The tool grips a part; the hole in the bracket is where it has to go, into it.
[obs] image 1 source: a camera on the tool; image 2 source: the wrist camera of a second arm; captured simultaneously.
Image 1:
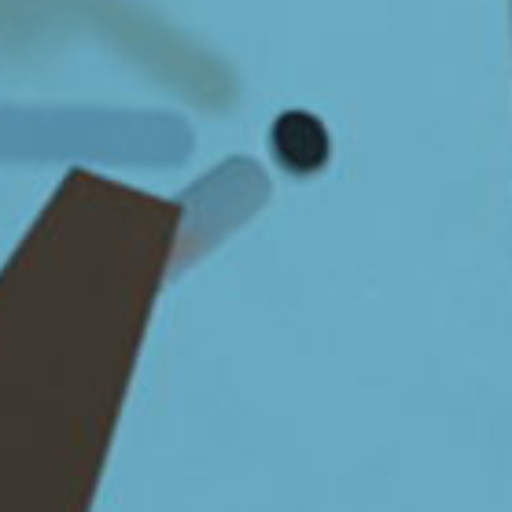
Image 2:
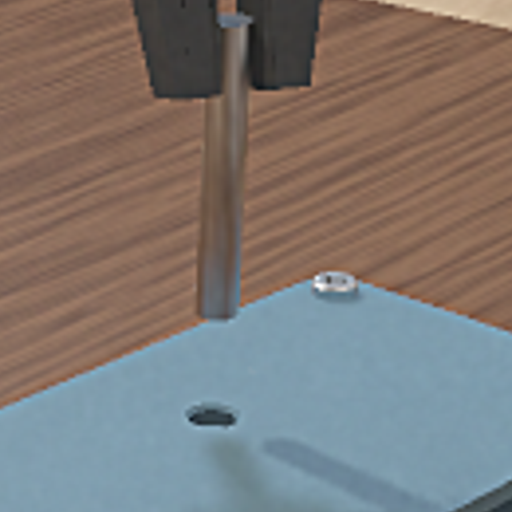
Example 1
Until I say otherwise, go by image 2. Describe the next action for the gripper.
It's lined up and straight, so push it straight in.

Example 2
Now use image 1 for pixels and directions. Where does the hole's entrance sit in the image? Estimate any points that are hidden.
[294, 144]

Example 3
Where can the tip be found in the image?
[241, 186]

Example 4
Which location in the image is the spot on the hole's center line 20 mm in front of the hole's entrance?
[210, 211]

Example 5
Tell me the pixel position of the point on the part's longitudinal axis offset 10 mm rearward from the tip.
[195, 221]

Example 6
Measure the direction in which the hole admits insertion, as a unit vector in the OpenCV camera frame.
[0.23, -0.15, 0.96]

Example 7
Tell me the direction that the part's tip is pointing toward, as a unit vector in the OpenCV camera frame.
[0.23, -0.15, 0.96]

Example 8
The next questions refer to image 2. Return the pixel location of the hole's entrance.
[213, 415]

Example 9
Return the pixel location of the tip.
[216, 312]

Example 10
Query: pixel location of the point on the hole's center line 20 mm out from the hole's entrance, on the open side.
[221, 260]

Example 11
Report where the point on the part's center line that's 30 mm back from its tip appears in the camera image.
[228, 62]

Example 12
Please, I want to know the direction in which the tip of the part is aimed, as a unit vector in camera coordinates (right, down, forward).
[0.04, 0.86, 0.51]

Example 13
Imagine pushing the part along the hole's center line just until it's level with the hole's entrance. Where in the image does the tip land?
[211, 415]

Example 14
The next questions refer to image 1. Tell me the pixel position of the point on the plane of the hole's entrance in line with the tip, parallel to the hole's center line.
[296, 142]
